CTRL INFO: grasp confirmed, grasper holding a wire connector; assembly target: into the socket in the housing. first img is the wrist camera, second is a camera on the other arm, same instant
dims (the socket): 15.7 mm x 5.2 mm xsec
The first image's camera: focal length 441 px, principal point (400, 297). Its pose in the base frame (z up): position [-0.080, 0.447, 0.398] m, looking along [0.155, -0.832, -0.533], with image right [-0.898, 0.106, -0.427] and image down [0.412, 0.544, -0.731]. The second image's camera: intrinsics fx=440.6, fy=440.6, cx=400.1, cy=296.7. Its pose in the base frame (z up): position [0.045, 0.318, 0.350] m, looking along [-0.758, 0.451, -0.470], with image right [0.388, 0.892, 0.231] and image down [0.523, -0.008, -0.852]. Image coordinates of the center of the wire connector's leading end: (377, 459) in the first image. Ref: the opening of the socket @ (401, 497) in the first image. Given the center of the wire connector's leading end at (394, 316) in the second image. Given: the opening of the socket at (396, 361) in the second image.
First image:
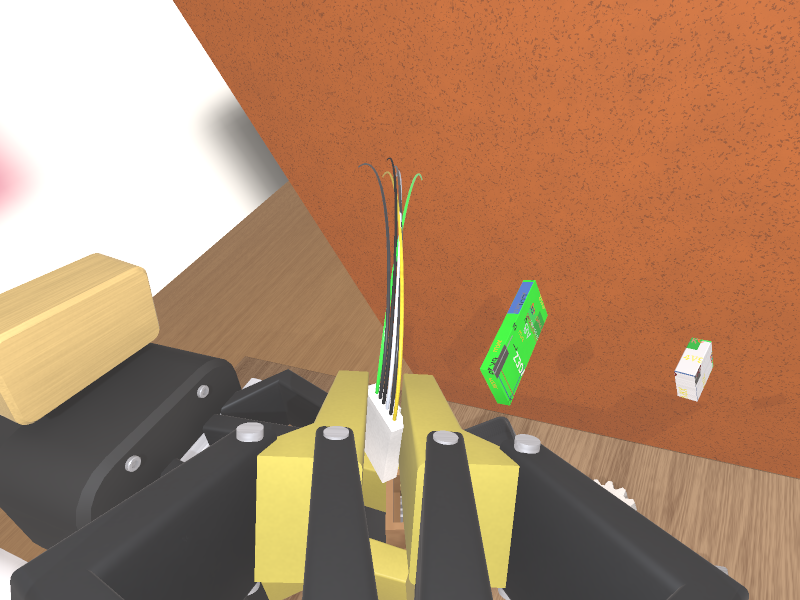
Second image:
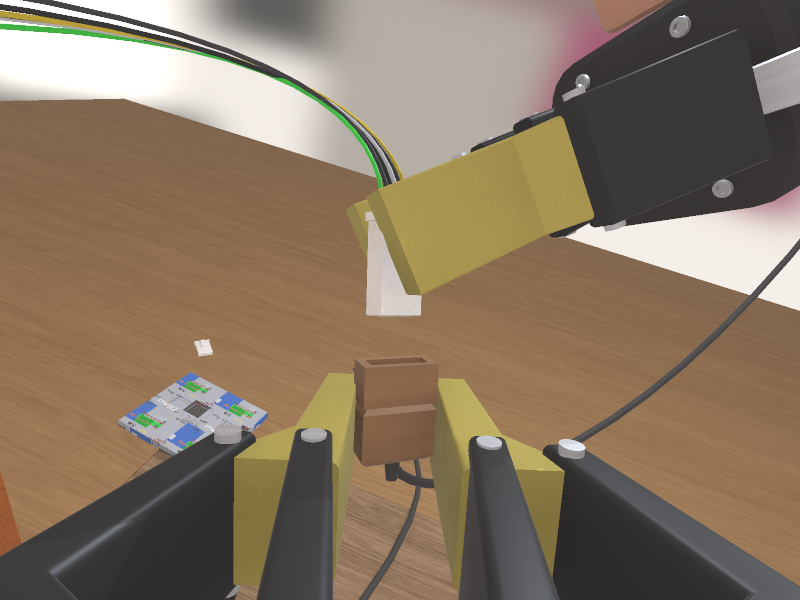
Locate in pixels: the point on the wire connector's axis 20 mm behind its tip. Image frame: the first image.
(383, 415)

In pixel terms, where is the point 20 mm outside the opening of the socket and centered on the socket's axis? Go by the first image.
(400, 455)

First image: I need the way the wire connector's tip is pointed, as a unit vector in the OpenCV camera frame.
[-0.12, 0.82, 0.57]

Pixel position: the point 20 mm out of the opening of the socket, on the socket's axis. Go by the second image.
(400, 284)

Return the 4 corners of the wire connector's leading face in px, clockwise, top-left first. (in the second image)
(366, 315), (406, 315), (420, 316), (380, 316)

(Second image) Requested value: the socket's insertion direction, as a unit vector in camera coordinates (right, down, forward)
[-0.05, 0.99, 0.11]

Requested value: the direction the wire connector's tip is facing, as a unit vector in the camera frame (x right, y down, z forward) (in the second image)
[-0.02, 1.00, -0.02]

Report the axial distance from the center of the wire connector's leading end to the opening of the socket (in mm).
13 mm

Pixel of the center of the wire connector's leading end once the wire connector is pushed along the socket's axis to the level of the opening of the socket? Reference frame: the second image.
(392, 369)

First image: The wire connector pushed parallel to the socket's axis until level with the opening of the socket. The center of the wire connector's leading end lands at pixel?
(379, 486)

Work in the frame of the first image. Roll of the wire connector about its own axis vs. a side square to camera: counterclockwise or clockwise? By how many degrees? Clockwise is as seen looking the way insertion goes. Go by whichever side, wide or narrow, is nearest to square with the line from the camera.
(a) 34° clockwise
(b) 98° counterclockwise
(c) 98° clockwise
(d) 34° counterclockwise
d

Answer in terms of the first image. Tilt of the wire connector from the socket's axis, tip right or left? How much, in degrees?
left, 7°

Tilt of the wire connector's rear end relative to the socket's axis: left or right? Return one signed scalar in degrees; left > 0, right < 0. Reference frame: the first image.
-7

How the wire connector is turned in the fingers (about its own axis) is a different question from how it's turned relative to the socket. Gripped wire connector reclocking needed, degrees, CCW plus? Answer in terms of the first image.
-29°

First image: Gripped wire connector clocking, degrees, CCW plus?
+29°

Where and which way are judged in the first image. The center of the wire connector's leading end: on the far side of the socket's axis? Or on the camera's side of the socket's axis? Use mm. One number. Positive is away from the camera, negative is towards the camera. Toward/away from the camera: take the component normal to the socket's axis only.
+4

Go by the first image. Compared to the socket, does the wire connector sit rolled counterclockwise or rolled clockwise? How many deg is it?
counterclockwise, 29°

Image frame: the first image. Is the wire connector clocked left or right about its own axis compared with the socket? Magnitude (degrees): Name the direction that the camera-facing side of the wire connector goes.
right, 29°

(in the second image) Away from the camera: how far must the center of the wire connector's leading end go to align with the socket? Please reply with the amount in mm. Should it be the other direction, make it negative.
+8

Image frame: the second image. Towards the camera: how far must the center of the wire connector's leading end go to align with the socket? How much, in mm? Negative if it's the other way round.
-8
